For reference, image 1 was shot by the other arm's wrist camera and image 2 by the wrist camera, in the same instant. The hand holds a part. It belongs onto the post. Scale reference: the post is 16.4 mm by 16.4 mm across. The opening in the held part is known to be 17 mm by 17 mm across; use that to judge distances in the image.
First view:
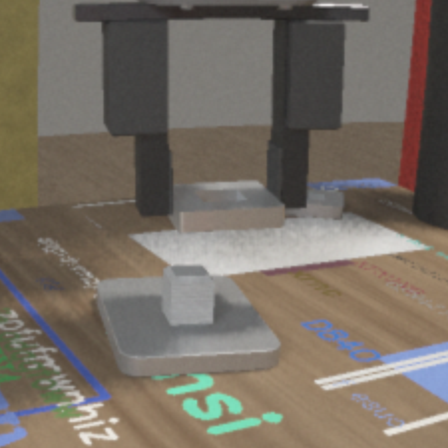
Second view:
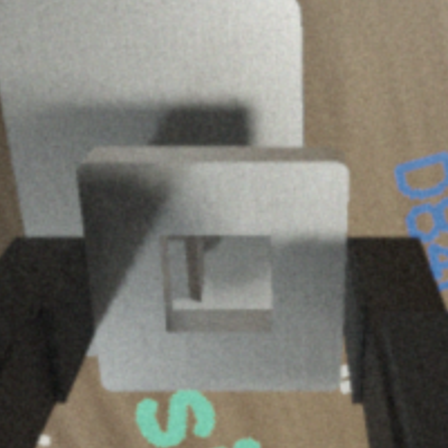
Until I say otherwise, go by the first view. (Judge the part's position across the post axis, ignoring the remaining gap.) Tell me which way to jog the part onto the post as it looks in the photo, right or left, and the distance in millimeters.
Left, 10.9 millimeters
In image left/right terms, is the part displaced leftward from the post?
No
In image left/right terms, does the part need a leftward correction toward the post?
Yes
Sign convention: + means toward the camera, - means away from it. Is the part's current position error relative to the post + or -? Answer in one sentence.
The error is -.
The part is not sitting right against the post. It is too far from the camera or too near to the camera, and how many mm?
Too far from the camera, by 12.8 mm.
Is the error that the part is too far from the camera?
Yes
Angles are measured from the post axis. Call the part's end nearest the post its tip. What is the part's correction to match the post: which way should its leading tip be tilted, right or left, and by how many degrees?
Left, 2 degrees
